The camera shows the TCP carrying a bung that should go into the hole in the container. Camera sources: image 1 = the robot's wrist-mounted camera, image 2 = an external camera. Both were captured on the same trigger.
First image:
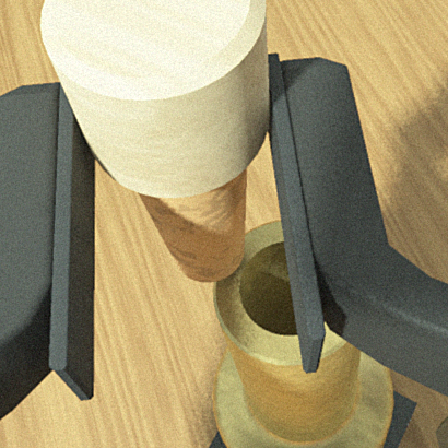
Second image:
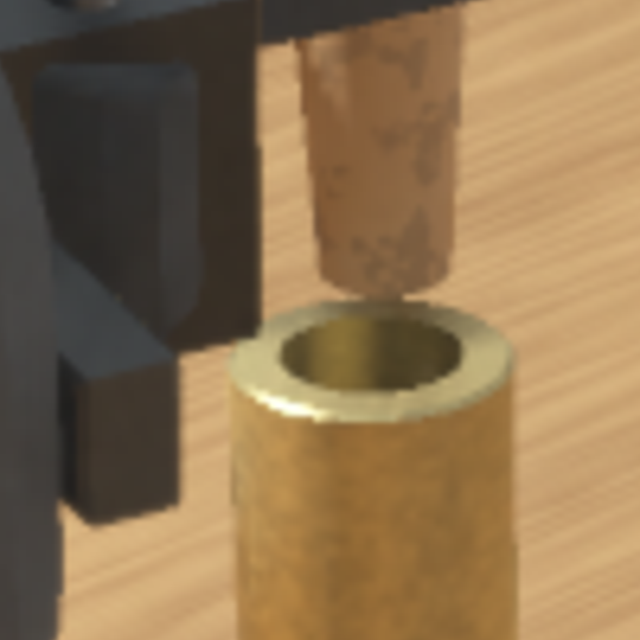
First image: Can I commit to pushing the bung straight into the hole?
No. Tilt the bung's back end 2 deg left and 2 deg to the far side, pivoting on its lower end. Shift the bung 0.81 cm right and 0.65 cm to the near side. Then push it straight in.
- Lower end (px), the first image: (208, 248)
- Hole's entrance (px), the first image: (289, 286)
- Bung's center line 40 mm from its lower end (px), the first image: (156, 19)
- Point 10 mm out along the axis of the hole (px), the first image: (284, 249)
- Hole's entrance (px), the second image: (371, 354)
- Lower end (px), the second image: (385, 266)
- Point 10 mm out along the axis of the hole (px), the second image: (368, 202)
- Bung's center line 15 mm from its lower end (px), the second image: (379, 45)
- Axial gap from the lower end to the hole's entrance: 0.13 cm
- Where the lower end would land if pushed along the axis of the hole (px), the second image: (385, 285)
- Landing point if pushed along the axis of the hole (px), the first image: (210, 253)
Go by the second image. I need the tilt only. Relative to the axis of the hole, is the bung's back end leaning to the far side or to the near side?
Near side
